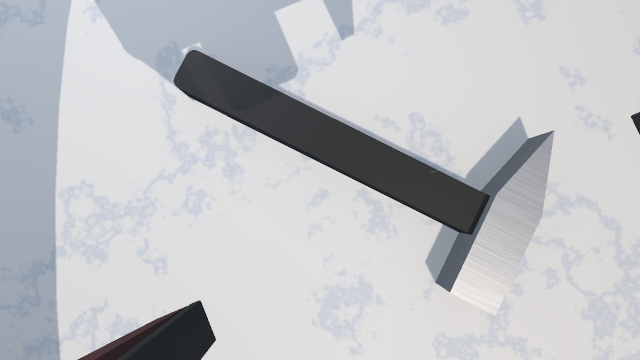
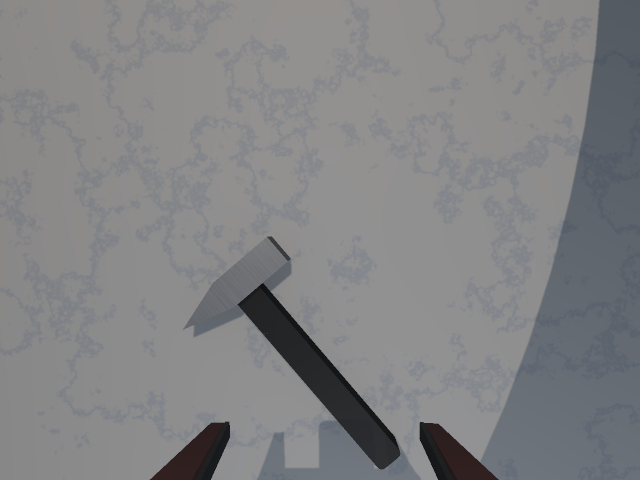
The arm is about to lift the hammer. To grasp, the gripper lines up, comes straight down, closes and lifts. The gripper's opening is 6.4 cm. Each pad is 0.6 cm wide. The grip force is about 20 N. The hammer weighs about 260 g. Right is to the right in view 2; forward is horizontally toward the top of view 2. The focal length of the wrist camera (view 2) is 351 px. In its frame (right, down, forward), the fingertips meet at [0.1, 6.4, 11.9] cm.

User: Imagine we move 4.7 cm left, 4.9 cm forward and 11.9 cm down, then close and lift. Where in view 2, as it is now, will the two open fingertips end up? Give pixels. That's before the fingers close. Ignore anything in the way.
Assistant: [207, 258] and [302, 257]

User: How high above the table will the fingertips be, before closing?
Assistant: 1.5 cm

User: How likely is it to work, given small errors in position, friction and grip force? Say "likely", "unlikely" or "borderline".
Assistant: borderline
